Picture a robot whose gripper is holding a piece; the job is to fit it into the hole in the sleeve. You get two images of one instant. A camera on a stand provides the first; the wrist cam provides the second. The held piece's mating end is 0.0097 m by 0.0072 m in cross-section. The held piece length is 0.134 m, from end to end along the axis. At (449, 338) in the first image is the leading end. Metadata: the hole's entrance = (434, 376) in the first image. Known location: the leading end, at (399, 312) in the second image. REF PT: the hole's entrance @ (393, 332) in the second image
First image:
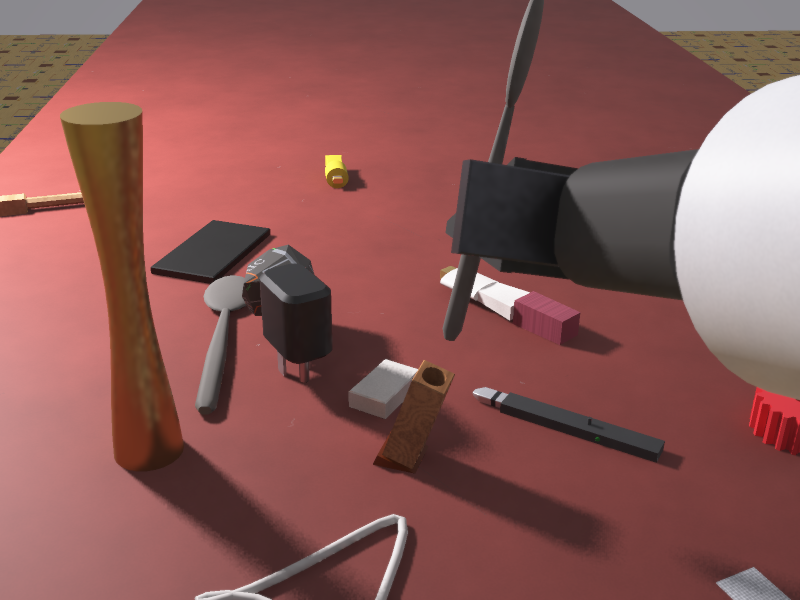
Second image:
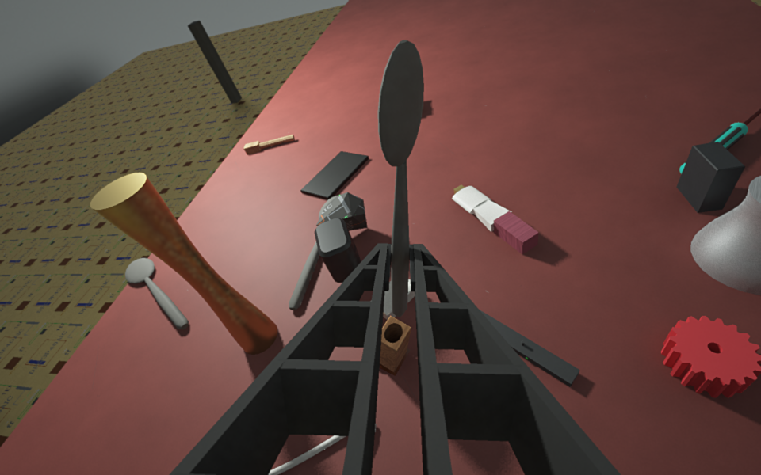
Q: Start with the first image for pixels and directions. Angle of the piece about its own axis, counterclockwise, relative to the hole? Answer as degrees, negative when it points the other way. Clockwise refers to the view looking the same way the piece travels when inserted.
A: -1
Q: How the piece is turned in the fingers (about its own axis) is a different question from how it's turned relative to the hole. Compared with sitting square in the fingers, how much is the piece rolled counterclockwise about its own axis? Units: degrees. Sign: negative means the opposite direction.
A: -31
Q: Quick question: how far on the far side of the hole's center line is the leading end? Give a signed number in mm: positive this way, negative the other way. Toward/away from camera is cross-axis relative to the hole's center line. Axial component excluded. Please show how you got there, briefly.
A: The first image: leading end at (449, 338), hole at (434, 376)
The second image: leading end at (399, 312), hole at (393, 332)
Let g be the gap along the axis, d the offset away from the first image's camera, and s the offset to the right in the first image
s ≈ -0.1 mm
In the first image it looks 16.3 mm out along the axis: 0.82 g + 0.58 d = 16.3
In the second image it looks 10.8 mm out along the axis: 0.35 g + 0.86 d - 0.36 s = 10.8
Solving: g = 15.5 mm, d = 6.2 mm
Answer: 6.2
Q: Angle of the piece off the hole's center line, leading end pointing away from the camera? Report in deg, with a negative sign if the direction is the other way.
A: -10
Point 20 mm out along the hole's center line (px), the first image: (450, 337)
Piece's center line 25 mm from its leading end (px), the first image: (465, 279)
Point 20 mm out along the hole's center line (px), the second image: (394, 318)
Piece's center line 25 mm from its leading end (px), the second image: (399, 282)
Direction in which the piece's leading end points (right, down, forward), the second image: [0.01, 0.74, 0.67]
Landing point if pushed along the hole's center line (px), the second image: (398, 323)
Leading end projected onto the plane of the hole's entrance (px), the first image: (437, 368)
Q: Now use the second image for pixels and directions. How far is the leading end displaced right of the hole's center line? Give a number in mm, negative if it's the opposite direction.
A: 2.1
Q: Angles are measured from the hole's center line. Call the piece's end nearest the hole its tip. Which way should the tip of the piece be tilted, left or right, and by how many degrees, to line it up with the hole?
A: Left, 3 degrees
